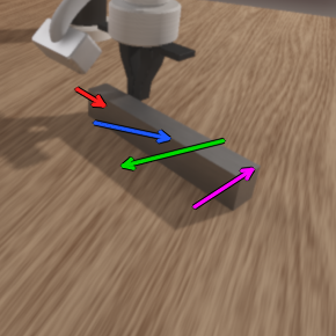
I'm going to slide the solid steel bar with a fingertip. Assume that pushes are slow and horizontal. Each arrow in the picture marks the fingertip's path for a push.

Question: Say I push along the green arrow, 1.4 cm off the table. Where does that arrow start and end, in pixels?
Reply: From (223, 140) to (123, 165)

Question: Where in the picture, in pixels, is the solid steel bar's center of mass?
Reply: (159, 136)

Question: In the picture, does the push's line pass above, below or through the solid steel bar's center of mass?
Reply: Below it

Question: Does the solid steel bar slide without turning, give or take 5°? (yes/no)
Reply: no
